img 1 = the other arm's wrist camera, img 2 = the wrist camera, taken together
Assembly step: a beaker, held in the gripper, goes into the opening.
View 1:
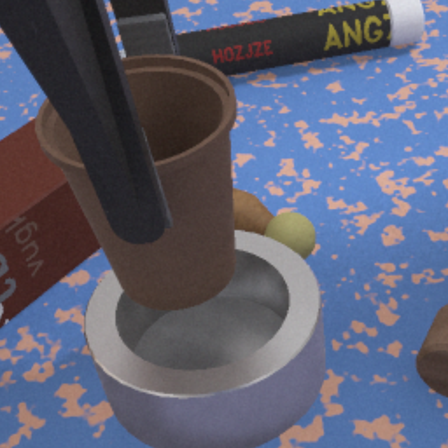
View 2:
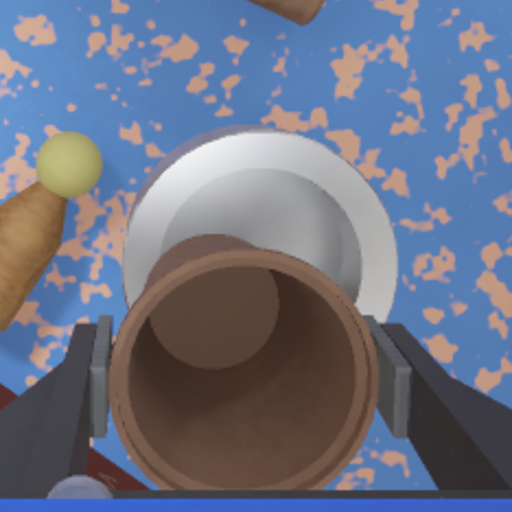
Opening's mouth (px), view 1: (202, 304)
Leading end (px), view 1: (177, 267)
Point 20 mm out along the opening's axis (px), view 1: (186, 229)
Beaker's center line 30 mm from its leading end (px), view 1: (147, 150)
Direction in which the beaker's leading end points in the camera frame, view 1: [0.06, 0.63, 0.77]
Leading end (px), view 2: (213, 303)
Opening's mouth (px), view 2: (260, 269)
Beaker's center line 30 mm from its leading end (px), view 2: (235, 361)
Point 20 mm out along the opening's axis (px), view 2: (276, 298)
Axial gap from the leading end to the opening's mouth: 3 mm
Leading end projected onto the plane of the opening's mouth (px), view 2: (211, 299)
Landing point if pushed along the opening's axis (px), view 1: (180, 277)
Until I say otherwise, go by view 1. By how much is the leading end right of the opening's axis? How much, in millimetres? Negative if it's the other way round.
-3
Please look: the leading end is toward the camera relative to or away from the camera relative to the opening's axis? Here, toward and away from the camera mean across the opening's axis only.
Away
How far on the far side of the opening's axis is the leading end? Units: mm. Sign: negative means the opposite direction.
10
